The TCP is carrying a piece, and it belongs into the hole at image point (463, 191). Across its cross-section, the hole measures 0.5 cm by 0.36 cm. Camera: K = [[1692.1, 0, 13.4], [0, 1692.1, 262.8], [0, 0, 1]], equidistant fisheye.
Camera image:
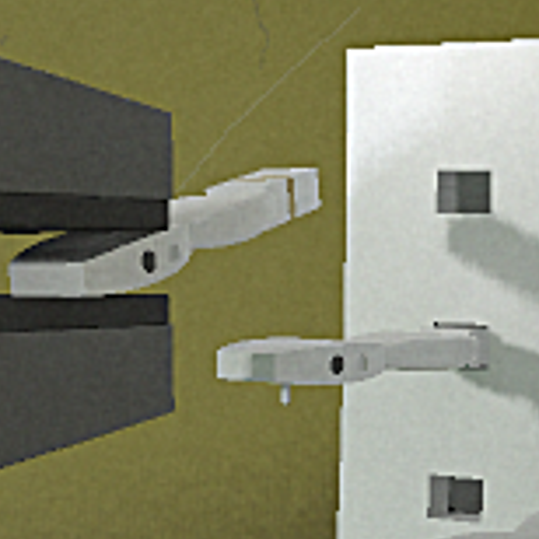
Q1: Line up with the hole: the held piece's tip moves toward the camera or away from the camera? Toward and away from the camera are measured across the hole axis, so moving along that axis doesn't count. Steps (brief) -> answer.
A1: Tip at (292, 188), hole at (463, 191)
Gap along the axis ≈ 15.0 mm
Pushed straight in, it lands at (385, 194)
Its miss has a component of 77.8 px away from the camera
Scale that way ≈ 10.61 px/mm
Offset = 77.8 / 10.61 = 7.3 mm
Answer: toward
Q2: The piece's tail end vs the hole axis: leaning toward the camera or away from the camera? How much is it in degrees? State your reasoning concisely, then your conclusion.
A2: Tip at (292, 188)
30 mm back along its center line: (131, 248)
If it were straight, that would be at (38, 171)
The difference has a component of 86.5 px toward the camera
At about 12.64 px/mm, that's 86.5 / 12.64 = 6.8 mm
Its tail end leans asin(6.8 / 30) = 13° that way, so its tip points away from the camera
Answer: toward, 13°
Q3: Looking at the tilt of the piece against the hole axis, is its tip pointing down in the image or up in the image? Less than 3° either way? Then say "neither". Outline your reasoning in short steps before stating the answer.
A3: Tip at (292, 188)
30 mm back along its center line: (131, 248)
If it were straight, that would be at (38, 171)
The difference has a component of 69.3 px down in the image
At about 16.21 px/mm, that's 69.3 / 16.21 = 4.3 mm
Its tail end leans asin(4.3 / 30) = 8° that way, so its tip points up in the image
Answer: up
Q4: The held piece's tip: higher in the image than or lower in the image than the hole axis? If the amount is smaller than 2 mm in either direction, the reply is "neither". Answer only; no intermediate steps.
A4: neither
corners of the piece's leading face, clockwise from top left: (263, 169), (317, 167), (320, 206), (266, 208)
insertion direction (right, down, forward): [0.66, 0.00, 0.75]
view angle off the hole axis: 26°
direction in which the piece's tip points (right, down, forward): [0.47, -0.16, 0.87]
